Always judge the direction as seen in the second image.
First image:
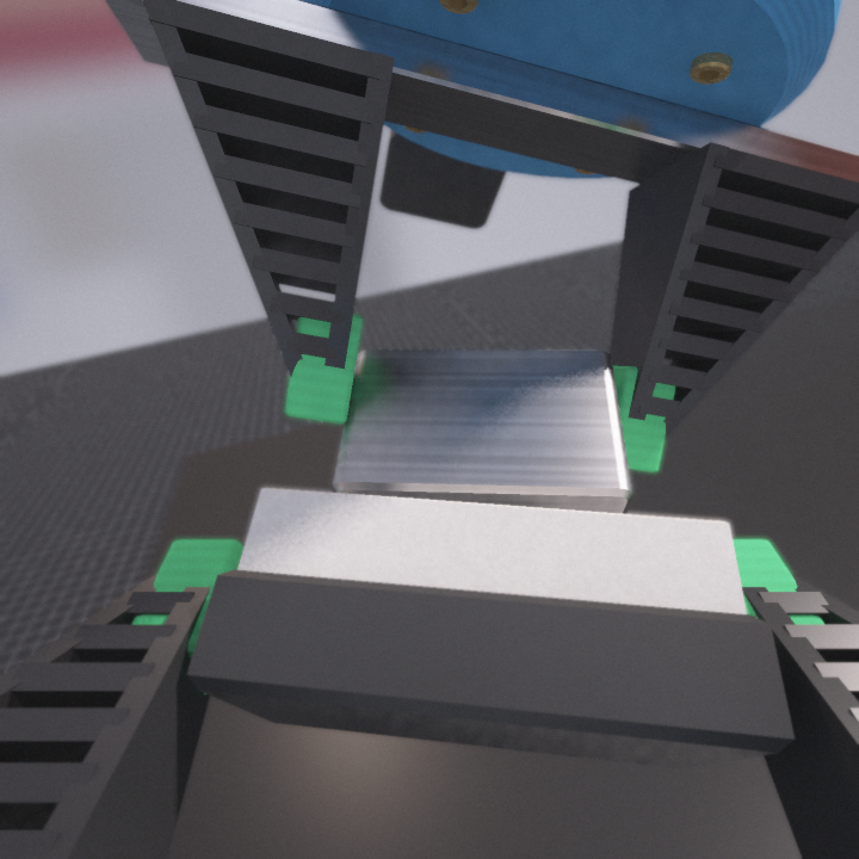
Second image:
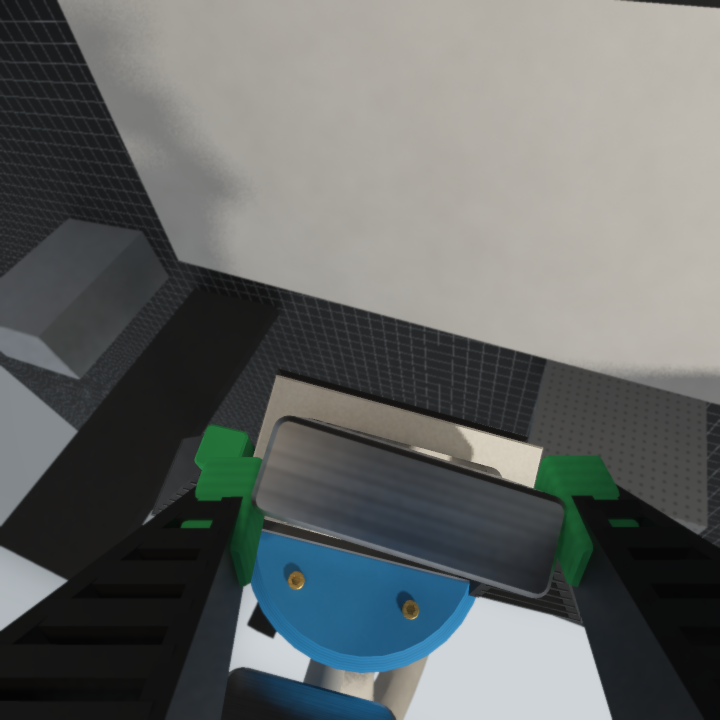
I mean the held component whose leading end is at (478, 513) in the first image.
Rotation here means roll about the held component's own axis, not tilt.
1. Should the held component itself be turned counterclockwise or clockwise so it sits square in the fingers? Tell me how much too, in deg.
counterclockwise, 17.1 degrees
